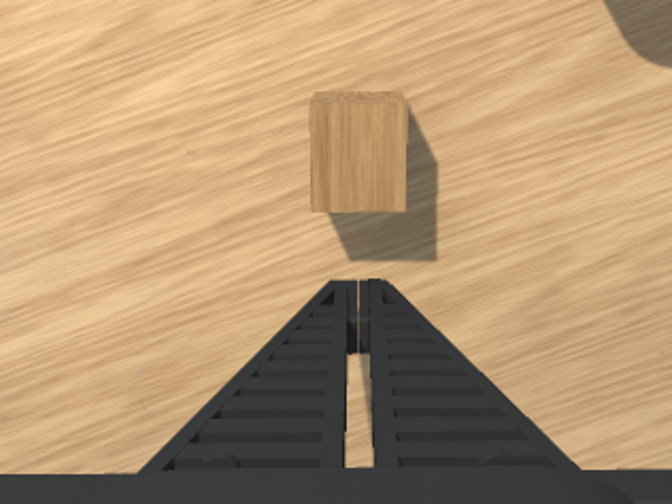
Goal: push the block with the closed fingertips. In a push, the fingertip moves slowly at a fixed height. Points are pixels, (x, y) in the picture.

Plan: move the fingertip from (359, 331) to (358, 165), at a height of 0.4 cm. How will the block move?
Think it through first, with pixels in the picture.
In the picture, it goes mostly up.
The center of mass is at (358, 149). Projected to the push's height, it's at (358, 144).
The push's line passes through the center of mass.
Pushing up, through the center of mass, slides it with almost no turn.
Answer: It slides along with almost no turn.
